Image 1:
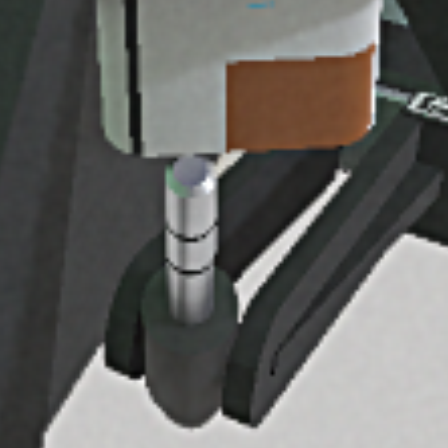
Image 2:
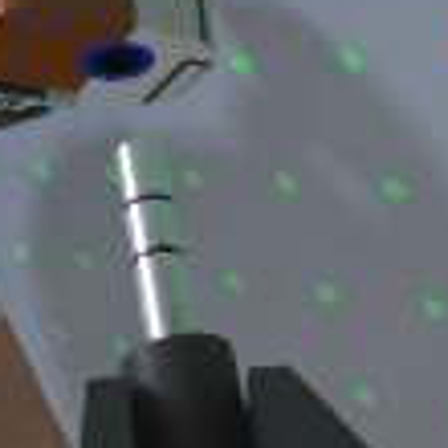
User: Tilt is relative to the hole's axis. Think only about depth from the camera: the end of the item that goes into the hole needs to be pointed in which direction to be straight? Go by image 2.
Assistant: Toward the camera

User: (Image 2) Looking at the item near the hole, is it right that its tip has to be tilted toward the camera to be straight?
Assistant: Yes

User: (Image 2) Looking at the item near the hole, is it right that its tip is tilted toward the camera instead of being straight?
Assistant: No

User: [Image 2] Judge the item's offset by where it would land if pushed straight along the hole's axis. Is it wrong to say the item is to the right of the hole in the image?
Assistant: No

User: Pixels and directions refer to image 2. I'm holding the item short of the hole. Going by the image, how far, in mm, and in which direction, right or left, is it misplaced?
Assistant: 2 mm, right

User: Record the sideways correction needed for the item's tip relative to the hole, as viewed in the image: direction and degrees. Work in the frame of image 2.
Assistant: Right, 5°

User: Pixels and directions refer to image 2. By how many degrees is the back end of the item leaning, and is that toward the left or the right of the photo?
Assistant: 5°, toward the right.

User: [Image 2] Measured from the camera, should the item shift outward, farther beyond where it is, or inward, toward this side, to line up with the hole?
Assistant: Inward
